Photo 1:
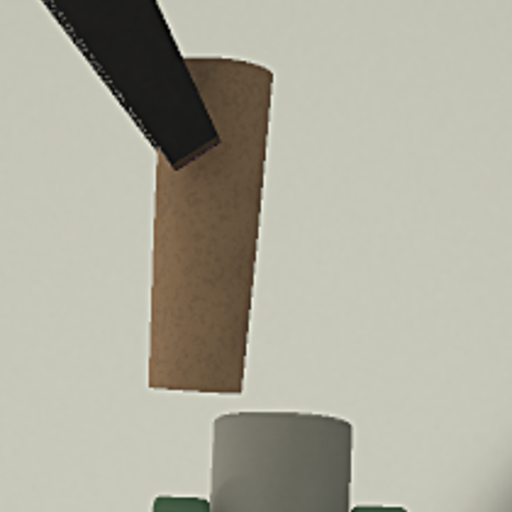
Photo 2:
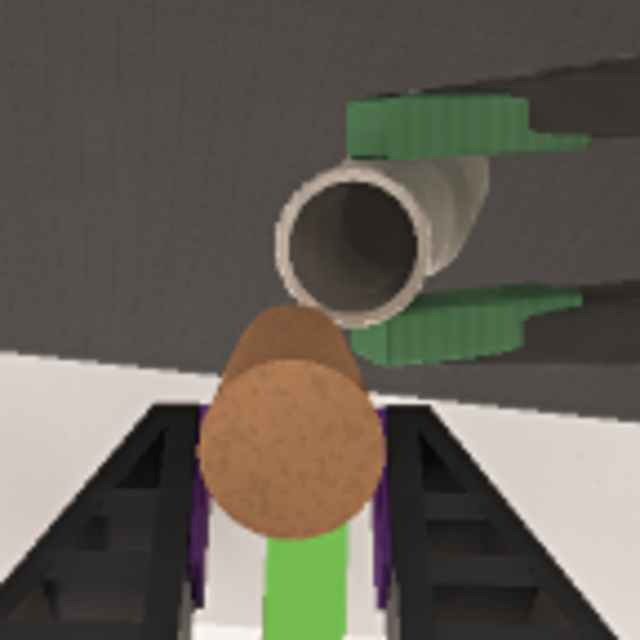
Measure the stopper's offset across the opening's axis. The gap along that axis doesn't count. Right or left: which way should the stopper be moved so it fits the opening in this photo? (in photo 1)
right
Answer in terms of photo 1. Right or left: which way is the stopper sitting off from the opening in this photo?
left
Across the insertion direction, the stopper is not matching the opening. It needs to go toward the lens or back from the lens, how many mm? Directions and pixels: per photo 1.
Toward the lens, 6.8 mm.
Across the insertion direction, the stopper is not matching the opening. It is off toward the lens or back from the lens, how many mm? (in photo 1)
Back from the lens, 6.8 mm.
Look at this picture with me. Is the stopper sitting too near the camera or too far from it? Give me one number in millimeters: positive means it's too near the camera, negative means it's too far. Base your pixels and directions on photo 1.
-6.8 mm
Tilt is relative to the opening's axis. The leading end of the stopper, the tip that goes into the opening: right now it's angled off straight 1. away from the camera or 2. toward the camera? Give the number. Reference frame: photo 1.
1
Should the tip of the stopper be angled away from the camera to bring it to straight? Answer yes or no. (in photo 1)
no
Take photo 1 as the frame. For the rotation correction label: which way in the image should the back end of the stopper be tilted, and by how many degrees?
Left, 2°
